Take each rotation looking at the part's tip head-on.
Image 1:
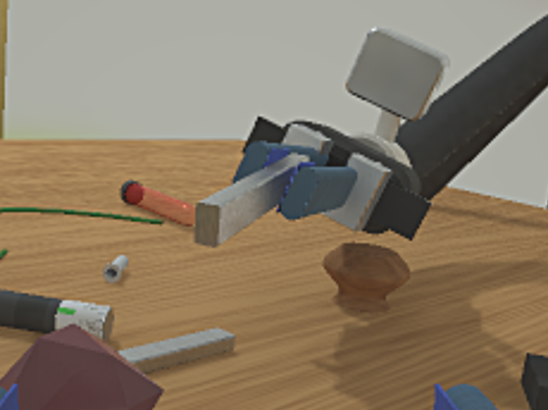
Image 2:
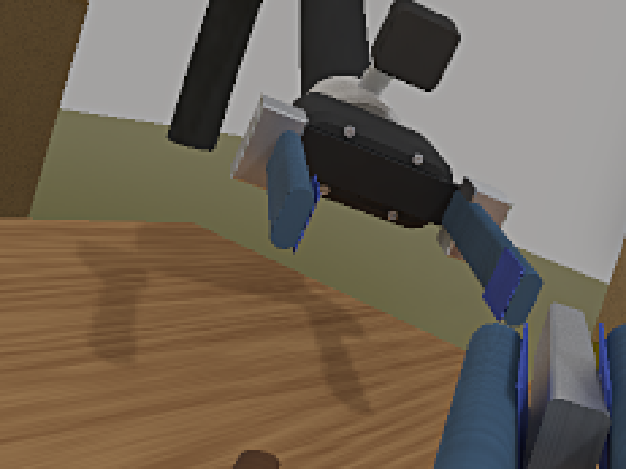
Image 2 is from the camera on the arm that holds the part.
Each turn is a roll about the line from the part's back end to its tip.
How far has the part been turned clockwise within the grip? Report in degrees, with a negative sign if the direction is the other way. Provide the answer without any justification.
-17.9
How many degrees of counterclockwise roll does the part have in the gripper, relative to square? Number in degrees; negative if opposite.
17.9
